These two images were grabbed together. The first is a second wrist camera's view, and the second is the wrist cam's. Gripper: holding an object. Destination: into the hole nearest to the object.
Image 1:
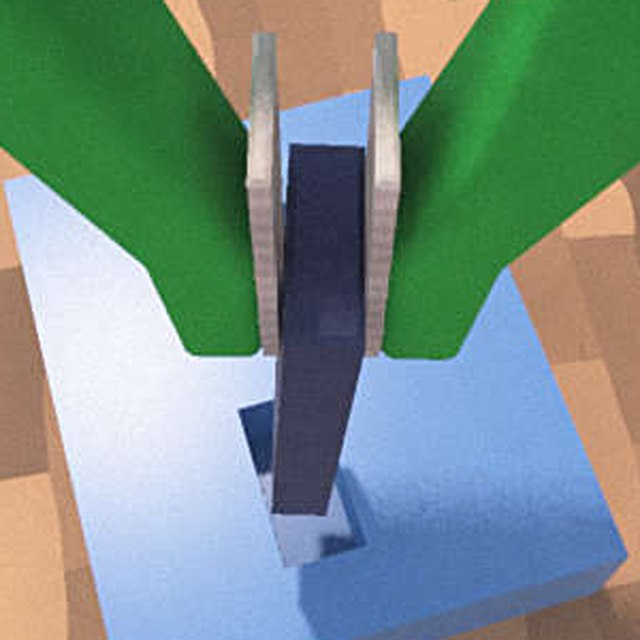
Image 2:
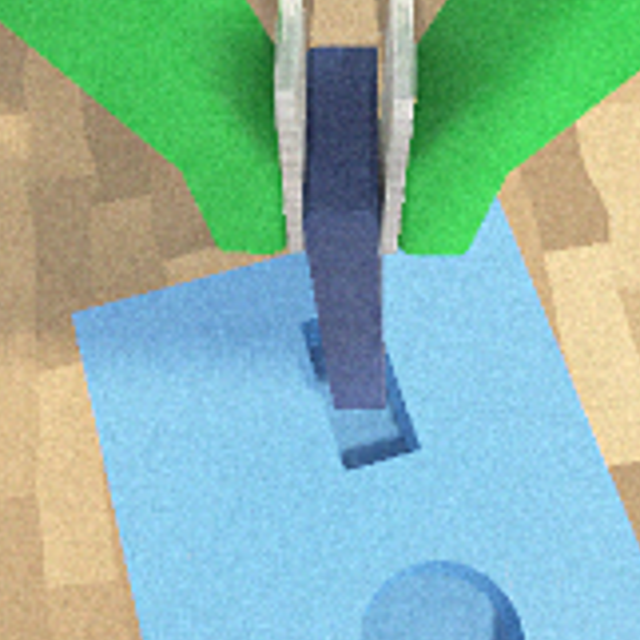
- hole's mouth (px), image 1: [300, 475]
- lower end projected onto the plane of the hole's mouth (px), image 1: [301, 481]

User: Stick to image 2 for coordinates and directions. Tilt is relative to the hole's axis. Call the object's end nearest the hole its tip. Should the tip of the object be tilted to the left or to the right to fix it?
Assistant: The tip should be tilted to the left.

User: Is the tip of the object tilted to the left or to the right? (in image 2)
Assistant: The tip is tilted to the right.

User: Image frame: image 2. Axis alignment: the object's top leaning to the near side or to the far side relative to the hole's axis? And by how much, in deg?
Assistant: far side, 2 deg

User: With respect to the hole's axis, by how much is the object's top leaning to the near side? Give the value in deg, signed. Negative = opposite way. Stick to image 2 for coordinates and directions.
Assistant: -2

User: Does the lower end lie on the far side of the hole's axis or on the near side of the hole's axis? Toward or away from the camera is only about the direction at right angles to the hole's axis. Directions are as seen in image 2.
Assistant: far side

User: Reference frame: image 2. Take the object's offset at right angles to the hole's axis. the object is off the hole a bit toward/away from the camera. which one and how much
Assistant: away, 1.0 mm
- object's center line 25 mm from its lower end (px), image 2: [353, 272]
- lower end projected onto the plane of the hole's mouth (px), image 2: [357, 378]

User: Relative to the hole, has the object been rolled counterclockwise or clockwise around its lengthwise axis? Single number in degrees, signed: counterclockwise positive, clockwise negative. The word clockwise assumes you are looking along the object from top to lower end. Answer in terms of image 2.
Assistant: -18

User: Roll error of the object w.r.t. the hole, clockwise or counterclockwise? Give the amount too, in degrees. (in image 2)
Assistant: clockwise, 18 deg
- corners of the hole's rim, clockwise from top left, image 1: [237, 409], [315, 387], [366, 545], [284, 569]
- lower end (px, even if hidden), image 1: [299, 442]
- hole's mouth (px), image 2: [358, 384]
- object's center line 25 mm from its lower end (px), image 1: [308, 376]
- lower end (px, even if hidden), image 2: [359, 343]
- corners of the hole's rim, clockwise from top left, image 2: [299, 322], [371, 302], [421, 449], [345, 472]
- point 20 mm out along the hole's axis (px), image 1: [298, 429]
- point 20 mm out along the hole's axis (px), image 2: [361, 343]

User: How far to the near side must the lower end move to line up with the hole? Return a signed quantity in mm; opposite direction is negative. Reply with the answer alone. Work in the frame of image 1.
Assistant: -1.0
